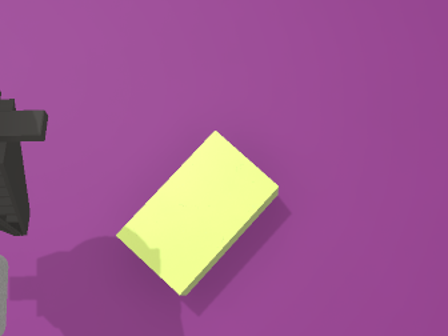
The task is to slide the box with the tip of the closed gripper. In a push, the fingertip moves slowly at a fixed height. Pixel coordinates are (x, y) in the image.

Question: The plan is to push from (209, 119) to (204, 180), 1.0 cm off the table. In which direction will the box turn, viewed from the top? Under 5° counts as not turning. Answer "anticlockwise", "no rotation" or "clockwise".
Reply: clockwise
